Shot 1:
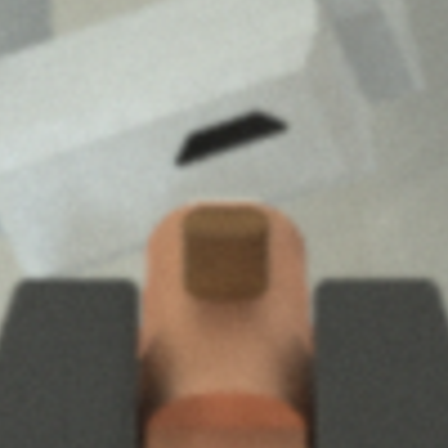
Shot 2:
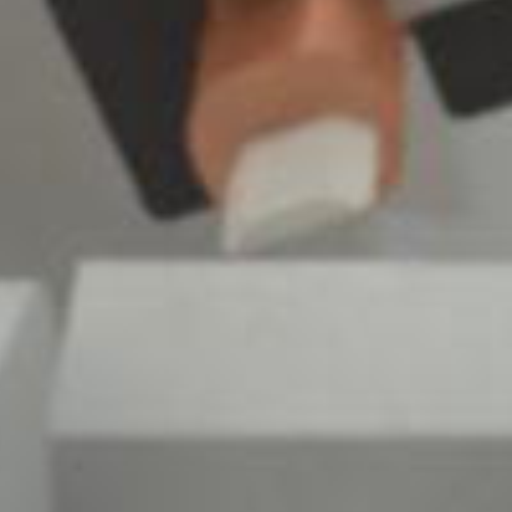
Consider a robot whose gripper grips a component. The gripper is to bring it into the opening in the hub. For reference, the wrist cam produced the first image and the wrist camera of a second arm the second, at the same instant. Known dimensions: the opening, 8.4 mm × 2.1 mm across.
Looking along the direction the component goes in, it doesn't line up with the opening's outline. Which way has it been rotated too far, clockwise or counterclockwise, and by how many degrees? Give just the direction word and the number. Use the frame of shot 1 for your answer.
clockwise 21
